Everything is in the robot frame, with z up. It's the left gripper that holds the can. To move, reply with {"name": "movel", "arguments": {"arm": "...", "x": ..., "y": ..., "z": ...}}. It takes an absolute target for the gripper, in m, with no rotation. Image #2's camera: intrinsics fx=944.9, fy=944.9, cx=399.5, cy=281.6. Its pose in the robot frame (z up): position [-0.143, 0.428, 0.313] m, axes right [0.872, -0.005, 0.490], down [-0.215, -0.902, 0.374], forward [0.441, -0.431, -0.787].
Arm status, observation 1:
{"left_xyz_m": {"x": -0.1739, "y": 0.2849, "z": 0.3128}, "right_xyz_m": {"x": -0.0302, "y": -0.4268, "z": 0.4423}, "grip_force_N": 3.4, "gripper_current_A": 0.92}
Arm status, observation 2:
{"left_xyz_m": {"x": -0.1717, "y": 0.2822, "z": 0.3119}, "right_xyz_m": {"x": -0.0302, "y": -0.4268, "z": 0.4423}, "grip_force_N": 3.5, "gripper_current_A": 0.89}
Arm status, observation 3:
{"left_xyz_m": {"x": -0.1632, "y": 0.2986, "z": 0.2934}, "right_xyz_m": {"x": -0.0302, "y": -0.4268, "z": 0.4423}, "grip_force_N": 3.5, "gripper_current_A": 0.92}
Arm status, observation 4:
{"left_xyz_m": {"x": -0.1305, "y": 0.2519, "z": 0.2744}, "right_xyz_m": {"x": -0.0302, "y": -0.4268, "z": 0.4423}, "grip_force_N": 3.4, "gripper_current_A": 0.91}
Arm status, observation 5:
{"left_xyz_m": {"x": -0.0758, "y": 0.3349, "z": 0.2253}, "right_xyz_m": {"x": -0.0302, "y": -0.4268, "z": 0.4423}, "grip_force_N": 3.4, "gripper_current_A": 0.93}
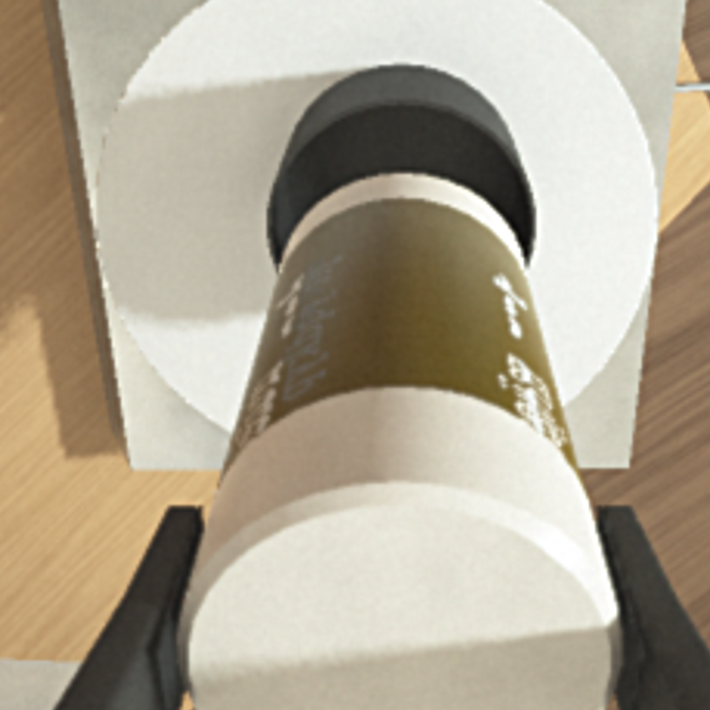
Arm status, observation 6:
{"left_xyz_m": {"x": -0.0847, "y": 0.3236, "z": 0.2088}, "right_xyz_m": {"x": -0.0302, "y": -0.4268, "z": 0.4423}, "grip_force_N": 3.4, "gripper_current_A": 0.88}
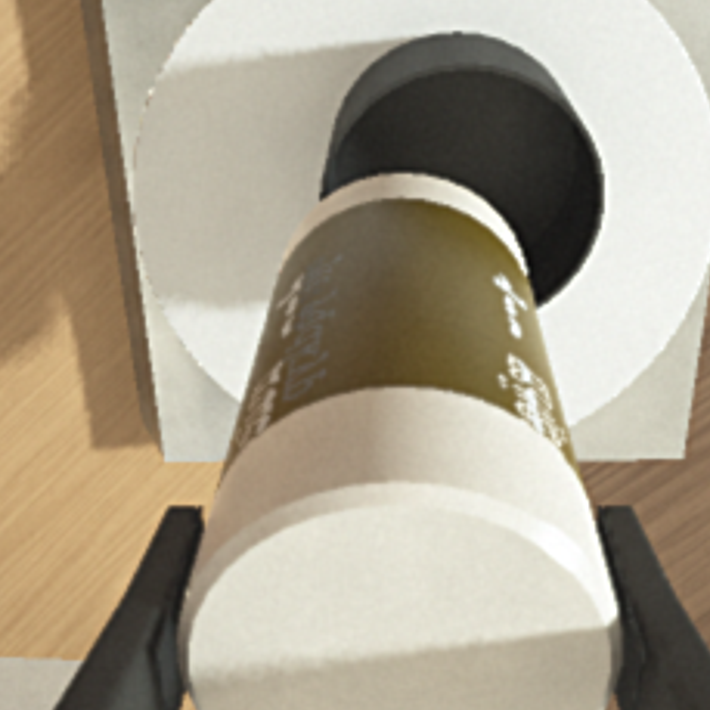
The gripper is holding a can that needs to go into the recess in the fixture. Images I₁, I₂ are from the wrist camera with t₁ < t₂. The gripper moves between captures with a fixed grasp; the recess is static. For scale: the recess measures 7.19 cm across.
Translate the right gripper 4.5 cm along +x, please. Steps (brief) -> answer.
Now at {"x": -0.0302, "y": -0.4268, "z": 0.4423}
Move by {"x": 0.0450, "y": 0.0000, "z": 0.0000}
x: -0.0302 + 0.0450 = 0.0148
y: -0.4268 + 0.0000 = -0.4268
z: 0.4423 + 0.0000 = 0.4423
Final answer: {"name": "movel", "arguments": {"arm": "right", "x": 0.0148, "y": -0.4268, "z": 0.4423}}
